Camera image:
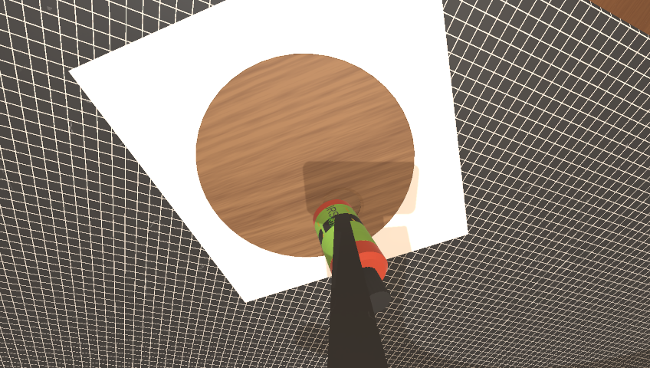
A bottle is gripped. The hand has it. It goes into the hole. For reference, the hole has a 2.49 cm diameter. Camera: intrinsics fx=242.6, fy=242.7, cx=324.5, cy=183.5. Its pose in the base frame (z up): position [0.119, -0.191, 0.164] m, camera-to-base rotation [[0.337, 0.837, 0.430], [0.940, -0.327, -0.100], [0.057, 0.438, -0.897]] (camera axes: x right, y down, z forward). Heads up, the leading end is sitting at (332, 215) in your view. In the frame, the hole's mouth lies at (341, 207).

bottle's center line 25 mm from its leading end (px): (346, 244)
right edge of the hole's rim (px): (360, 204)
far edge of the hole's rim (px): (344, 223)
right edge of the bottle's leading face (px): (348, 210)
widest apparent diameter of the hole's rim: 39 px
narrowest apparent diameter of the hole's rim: 33 px
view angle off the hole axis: 32.3°
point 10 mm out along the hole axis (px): (343, 216)
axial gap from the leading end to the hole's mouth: 16.5 mm
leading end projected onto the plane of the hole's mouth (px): (330, 201)
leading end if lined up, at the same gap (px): (345, 222)
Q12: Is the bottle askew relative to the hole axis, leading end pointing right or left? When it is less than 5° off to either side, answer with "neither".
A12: left
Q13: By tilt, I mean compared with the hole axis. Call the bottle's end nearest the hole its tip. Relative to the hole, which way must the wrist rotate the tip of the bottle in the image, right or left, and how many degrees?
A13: Right, 11.2 degrees
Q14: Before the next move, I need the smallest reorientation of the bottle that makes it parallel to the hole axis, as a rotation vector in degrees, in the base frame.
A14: [10, -5, 0]
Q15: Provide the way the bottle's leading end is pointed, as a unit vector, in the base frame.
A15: [-0.09, -0.18, -0.98]
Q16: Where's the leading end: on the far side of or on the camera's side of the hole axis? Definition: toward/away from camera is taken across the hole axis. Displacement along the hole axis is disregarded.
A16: camera's side
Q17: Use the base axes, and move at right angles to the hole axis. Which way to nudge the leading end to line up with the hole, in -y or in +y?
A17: +y
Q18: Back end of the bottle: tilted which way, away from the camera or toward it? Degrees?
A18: Away from the camera, 3.5°
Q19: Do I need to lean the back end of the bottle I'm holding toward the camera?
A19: Yes.
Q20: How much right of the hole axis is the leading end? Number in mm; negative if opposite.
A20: -6.5
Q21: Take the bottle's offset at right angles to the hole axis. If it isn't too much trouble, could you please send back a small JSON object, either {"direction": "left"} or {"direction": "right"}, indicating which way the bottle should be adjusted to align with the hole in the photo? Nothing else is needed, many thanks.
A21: {"direction": "right"}
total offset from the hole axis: 9.0 mm
